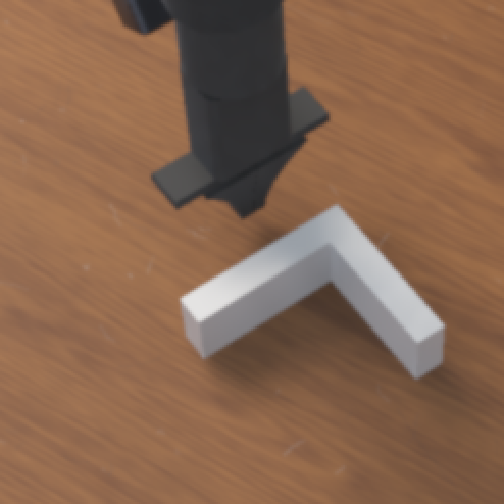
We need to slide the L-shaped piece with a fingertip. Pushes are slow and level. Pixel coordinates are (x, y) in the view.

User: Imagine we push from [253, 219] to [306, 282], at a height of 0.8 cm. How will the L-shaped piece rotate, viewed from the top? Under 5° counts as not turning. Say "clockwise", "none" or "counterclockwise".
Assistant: none
